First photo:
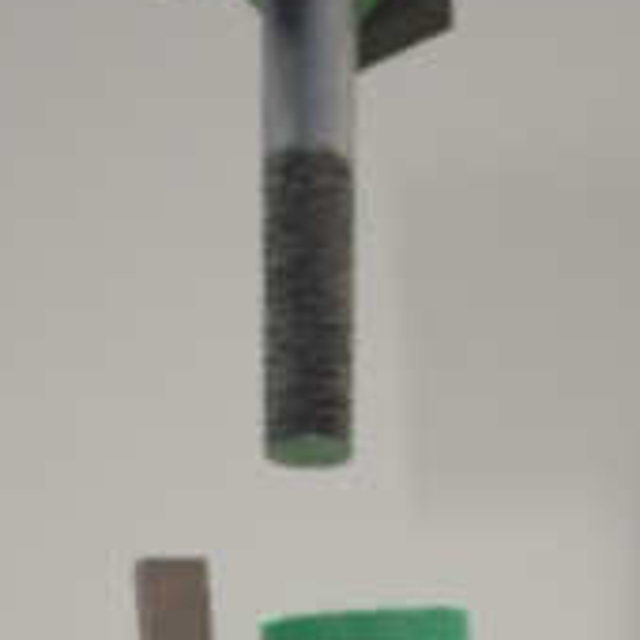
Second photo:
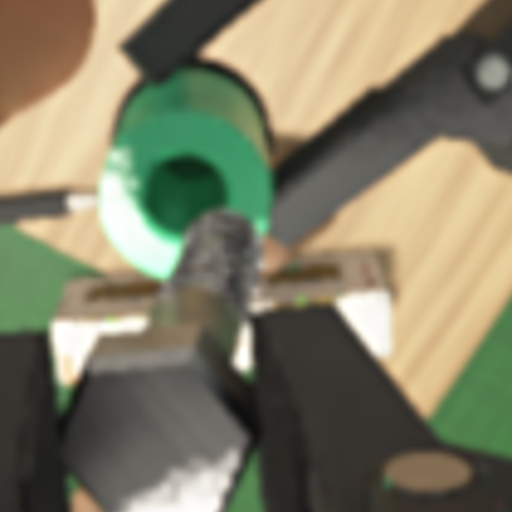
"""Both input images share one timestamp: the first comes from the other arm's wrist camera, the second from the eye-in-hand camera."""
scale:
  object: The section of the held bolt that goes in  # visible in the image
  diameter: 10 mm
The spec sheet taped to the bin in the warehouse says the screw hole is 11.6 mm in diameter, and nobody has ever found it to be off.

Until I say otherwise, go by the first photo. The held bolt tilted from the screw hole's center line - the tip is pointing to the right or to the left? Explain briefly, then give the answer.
Tip at (308, 457)
30 mm back along its center line: (308, 166)
If it were straight, that would be at (288, 152)
The difference has a component of 19.2 px to the right
At about 9.7 px/mm, that's 19.2 / 9.7 = 2.0 mm
Its tail end leans asin(2.0 / 30) = 4° that way, so its tip points to the left
=> Left
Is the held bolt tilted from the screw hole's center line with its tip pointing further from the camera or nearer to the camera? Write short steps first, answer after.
Tip at (308, 457)
30 mm back along its center line: (308, 166)
If it were straight, that would be at (288, 152)
The difference has a component of 13.0 px further from the camera
At about 5.07 px/mm, that's 13.0 / 5.07 = 2.6 mm
Its tail end leans asin(2.6 / 30) = 5° that way, so its tip points nearer to the camera
=> Nearer
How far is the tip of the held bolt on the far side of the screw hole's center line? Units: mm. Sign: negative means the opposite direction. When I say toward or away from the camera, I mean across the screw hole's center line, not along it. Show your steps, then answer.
The first photo: tip at (308, 457), screw hole at (363, 615)
The second photo: tip at (224, 248), screw hole at (185, 198)
Let g be the gap along the axis, d the offset away from the first photo's camera, and s the offset to the right in the first photo
s ≈ -4.9 mm
In the first photo it looks 16.8 mm out along the axis: 1.0 g - 0.05 d = 16.8
In the second photo it looks 5.5 mm out along the axis: 0.24 g + 0.69 d - 0.68 s = 5.5
Solving: g = 16.7 mm, d = -2.7 mm
=> -2.7
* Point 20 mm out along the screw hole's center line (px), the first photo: (352, 428)
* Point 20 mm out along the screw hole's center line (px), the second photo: (181, 239)
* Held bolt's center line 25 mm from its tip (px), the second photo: (199, 317)
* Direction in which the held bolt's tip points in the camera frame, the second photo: [0.17, -0.35, 0.92]
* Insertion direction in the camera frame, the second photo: [0.06, -0.35, 0.93]
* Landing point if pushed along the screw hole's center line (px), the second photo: (224, 213)
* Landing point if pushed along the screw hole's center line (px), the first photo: (318, 617)
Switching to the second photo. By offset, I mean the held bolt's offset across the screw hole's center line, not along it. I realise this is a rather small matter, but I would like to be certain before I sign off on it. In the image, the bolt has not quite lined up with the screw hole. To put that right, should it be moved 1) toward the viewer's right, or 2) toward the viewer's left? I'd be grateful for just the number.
2
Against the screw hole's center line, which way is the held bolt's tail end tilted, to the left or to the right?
Left
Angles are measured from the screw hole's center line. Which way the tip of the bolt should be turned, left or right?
It should be turned to the left.
